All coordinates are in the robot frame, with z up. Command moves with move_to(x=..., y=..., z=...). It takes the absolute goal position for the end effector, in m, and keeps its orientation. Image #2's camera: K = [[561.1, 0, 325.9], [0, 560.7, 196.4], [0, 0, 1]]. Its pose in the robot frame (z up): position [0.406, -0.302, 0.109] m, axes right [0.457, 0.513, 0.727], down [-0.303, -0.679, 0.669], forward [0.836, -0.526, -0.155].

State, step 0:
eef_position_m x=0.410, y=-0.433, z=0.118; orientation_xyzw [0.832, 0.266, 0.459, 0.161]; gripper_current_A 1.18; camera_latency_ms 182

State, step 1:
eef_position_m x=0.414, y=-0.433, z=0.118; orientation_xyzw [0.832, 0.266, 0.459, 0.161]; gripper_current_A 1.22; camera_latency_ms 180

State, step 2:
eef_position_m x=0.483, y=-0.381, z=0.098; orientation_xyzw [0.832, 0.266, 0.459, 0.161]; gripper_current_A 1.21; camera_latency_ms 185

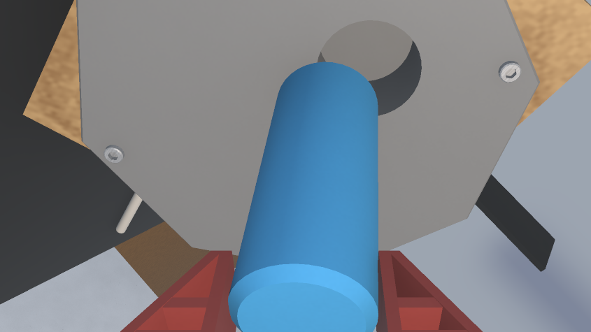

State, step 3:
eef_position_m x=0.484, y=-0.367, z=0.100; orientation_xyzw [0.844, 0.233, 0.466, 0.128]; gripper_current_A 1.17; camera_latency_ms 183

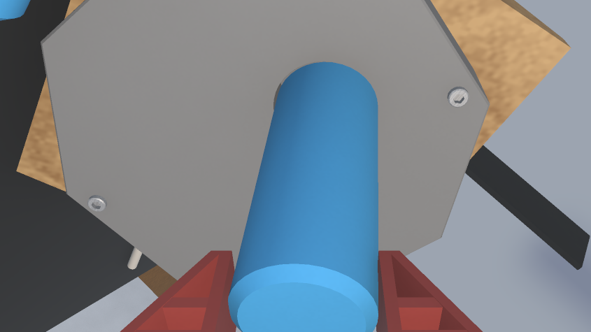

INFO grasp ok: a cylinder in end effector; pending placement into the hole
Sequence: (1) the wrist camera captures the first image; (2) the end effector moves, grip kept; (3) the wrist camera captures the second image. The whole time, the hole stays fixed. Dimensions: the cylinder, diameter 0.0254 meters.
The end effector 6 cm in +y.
move_to(x=0.484, y=-0.307, z=0.100)
